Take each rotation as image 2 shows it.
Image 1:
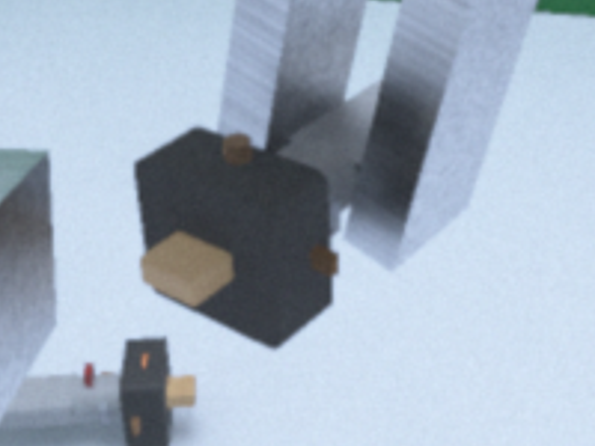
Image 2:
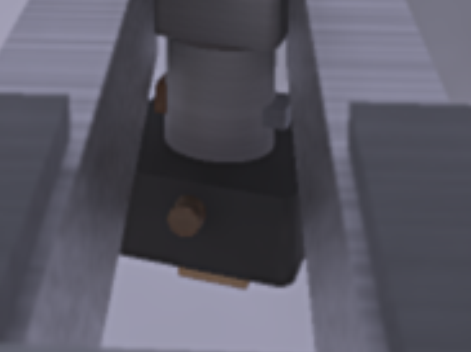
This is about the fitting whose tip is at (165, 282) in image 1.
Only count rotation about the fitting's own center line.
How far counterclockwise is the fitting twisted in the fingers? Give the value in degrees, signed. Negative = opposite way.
-15.5

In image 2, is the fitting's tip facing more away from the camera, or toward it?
Away

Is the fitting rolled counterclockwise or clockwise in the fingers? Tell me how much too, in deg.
Clockwise, 15.5°
